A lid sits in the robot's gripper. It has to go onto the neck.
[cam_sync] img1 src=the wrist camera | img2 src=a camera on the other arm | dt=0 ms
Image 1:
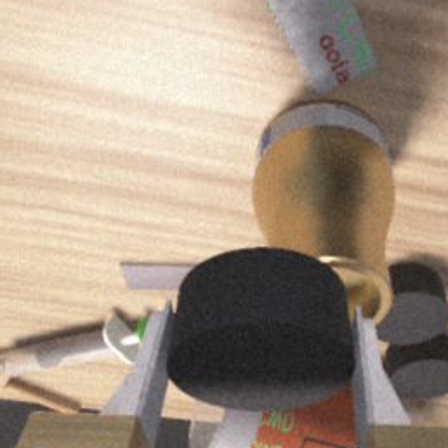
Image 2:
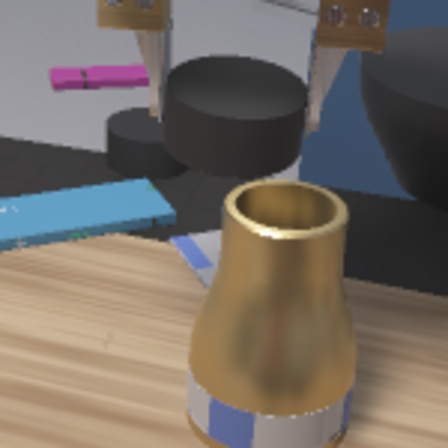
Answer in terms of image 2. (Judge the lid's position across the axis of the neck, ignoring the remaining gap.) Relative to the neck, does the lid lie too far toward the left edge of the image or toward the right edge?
It lies too far toward the left edge.
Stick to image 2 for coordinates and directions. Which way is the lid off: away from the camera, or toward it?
away
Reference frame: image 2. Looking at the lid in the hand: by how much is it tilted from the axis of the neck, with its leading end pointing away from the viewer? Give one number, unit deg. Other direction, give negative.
5
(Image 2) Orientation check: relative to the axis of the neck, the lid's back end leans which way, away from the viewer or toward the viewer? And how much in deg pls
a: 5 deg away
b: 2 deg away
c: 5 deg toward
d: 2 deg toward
c
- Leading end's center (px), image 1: (262, 301)
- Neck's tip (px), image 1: (329, 303)
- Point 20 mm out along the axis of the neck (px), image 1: (333, 372)
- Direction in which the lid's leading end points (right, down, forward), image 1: [-0.03, -0.73, 0.68]
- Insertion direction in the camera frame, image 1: [0.02, -0.67, 0.74]
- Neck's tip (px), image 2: (286, 205)
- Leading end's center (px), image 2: (231, 143)
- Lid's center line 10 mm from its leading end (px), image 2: (235, 110)
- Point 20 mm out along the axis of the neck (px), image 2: (292, 135)
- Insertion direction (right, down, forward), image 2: [-0.04, 0.89, 0.46]
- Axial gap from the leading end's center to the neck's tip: 0.0105 m
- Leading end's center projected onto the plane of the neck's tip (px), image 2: (228, 178)
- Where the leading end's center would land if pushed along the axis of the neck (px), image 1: (265, 266)
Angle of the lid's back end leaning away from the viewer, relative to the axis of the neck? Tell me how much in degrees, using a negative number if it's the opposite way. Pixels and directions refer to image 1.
5
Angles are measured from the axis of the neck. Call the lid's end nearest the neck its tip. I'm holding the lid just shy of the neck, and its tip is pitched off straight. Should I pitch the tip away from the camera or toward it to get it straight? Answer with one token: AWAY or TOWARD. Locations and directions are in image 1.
AWAY
